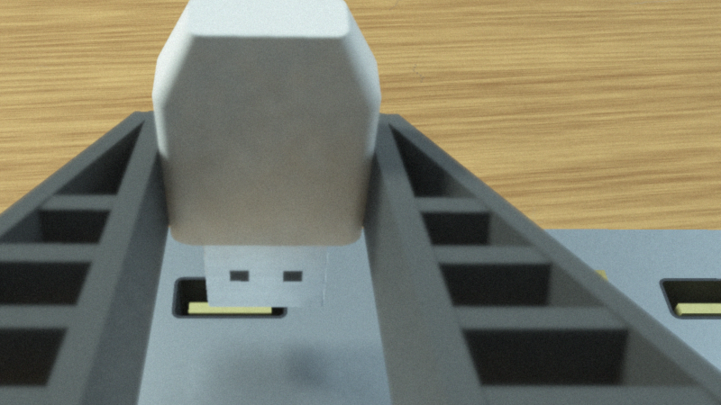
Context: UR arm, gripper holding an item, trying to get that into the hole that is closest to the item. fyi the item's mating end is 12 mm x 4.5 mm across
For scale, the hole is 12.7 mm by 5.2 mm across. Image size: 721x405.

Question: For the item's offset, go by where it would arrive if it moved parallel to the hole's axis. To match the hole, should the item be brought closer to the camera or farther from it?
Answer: Farther
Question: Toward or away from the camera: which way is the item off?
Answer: Toward the camera
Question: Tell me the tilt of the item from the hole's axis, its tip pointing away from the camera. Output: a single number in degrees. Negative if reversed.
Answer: +0.3
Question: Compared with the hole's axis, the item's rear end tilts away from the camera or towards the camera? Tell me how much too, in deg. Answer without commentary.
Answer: towards, 0.3°
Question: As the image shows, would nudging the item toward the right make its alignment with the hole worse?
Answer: Yes
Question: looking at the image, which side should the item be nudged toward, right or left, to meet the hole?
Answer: left
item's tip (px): (266, 290)
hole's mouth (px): (230, 297)
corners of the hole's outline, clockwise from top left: (177, 279), (284, 279), (284, 316), (174, 315)
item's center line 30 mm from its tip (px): (267, 69)
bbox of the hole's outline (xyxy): [174, 279, 284, 316]
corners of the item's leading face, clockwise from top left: (210, 273), (321, 273), (323, 308), (208, 308)
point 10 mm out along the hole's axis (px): (227, 244)
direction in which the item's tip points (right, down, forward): [-0.03, 0.66, 0.76]
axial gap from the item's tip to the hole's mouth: 8.0 mm
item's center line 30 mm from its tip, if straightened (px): (266, 67)
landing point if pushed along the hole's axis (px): (265, 331)
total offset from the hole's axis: 6.3 mm
